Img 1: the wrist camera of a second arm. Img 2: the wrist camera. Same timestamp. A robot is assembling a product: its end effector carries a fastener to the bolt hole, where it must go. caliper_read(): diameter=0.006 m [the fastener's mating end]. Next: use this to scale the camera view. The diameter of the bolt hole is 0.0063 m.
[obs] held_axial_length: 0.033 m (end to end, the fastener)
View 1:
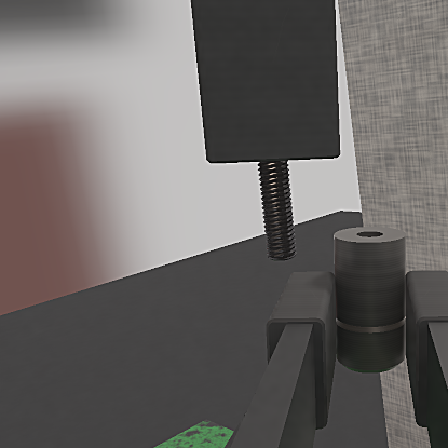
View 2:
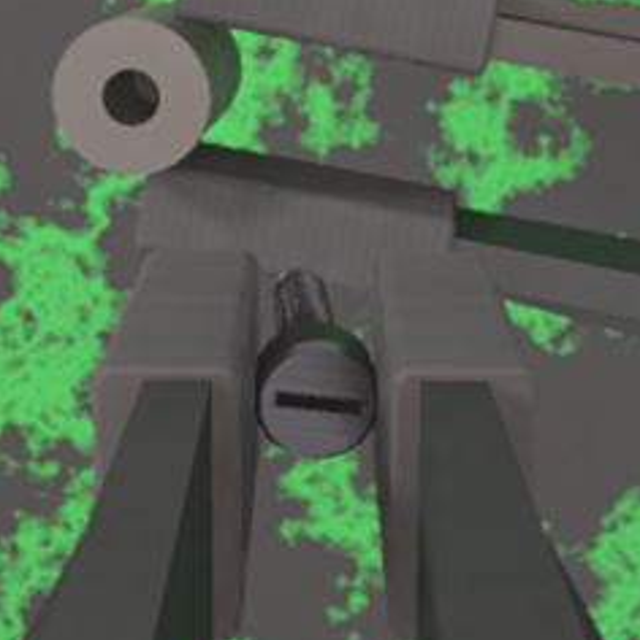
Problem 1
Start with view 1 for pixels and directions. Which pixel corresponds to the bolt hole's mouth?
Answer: (369, 234)

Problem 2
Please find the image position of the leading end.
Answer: (282, 255)

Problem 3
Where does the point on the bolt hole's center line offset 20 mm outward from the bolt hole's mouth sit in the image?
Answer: (369, 148)

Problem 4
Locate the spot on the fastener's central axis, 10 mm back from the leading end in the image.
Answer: (277, 208)

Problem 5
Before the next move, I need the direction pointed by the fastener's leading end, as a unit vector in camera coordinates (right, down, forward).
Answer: [0.03, 0.93, 0.37]

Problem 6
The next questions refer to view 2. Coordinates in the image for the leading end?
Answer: (299, 292)

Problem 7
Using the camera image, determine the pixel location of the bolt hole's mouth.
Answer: (131, 97)

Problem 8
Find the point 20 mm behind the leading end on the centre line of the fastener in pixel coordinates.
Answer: (309, 353)

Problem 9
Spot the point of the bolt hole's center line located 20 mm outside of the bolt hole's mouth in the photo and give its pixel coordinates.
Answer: (92, 123)

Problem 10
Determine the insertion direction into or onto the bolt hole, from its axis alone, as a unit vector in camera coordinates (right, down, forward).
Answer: [0.03, -0.18, 0.98]

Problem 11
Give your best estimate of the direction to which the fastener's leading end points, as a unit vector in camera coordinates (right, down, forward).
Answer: [-0.09, -0.23, 0.97]

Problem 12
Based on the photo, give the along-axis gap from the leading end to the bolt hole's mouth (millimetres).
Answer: 0.5

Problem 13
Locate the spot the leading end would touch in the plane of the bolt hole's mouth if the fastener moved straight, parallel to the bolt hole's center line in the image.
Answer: (299, 291)

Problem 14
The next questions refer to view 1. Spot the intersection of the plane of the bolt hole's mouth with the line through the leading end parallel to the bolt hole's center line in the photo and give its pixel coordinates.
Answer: (282, 258)

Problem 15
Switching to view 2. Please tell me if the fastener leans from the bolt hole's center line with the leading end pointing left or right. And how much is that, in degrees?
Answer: 7° left

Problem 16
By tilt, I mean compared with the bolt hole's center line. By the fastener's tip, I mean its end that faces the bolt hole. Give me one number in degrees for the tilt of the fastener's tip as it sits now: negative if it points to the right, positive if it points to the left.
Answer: +7°

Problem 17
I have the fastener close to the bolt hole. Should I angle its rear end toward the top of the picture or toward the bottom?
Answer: Top

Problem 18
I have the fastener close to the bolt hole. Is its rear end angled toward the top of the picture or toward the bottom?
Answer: Bottom

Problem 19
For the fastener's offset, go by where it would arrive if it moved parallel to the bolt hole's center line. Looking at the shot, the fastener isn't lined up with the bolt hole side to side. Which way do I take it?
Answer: Left

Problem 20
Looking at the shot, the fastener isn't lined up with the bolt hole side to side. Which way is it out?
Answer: Right

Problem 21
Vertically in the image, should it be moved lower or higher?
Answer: Higher

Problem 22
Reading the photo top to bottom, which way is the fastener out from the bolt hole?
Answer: Toward the bottom

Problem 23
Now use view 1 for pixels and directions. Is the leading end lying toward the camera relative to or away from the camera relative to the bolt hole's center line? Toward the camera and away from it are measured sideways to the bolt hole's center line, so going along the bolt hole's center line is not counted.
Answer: toward

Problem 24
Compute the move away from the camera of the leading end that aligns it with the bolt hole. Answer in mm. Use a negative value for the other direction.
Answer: 20.4

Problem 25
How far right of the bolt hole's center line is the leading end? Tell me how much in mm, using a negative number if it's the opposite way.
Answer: -19.2

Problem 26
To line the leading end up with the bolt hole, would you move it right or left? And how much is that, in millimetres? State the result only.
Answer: 19.2 mm right
